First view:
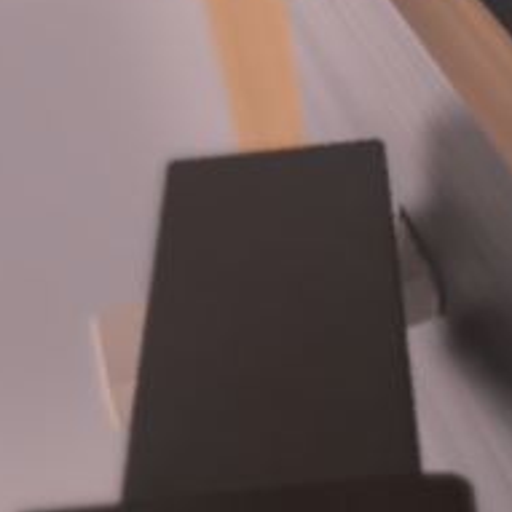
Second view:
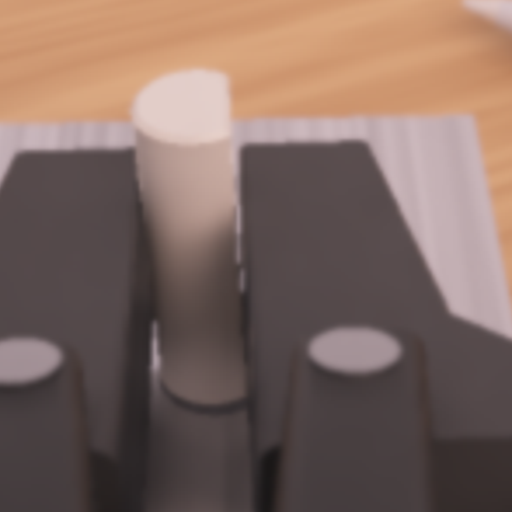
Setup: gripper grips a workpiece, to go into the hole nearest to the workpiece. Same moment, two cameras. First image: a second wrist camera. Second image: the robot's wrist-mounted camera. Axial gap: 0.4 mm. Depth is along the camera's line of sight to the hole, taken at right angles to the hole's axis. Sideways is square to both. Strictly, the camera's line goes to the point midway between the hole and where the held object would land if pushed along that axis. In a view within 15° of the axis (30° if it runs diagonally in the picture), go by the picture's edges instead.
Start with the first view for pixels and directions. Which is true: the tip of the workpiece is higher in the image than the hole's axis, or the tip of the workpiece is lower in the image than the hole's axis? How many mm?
0.1 mm lower

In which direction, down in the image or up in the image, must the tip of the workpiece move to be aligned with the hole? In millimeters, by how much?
0.1 mm up

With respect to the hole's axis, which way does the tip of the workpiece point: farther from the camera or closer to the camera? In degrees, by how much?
3° closer

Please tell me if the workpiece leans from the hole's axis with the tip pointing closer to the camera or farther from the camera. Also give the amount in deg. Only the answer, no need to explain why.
3° closer

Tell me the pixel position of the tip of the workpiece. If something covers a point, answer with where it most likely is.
(418,262)

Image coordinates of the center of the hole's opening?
(422,259)

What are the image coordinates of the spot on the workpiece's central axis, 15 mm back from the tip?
(235,327)

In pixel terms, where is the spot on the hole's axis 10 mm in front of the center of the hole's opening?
(303,304)

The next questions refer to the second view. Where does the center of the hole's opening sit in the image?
(216,371)

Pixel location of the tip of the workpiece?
(214,368)

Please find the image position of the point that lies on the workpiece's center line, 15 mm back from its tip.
(202,219)

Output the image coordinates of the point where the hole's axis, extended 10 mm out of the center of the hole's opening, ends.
(212,278)

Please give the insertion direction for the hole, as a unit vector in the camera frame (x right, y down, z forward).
[0.03, 0.75, 0.66]

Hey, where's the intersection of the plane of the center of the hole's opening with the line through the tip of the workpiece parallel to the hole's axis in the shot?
(214,371)

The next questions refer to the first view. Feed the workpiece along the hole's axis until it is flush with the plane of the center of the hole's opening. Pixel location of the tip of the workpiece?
(422,261)
